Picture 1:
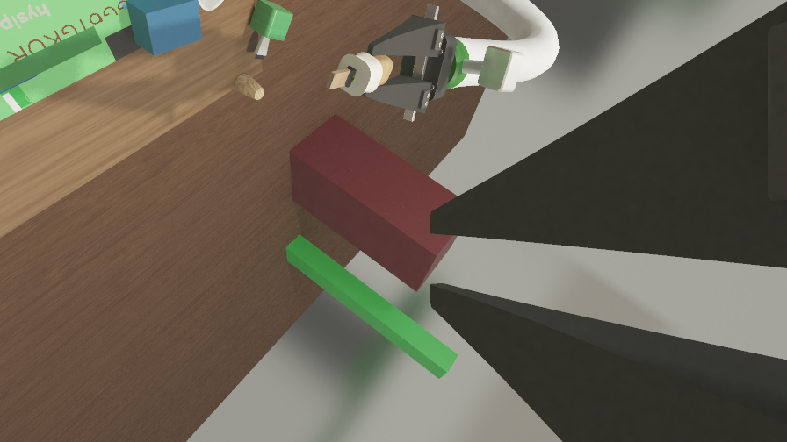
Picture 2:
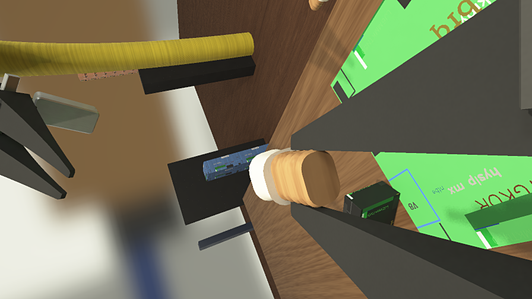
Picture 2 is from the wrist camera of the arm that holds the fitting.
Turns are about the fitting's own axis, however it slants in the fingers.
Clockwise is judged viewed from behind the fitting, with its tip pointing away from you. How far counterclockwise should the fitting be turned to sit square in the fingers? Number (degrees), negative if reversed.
-16
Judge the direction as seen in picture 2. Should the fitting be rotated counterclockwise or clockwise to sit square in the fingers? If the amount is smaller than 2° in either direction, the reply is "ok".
Clockwise
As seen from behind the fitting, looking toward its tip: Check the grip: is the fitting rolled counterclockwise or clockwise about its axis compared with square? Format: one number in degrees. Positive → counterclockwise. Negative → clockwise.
16
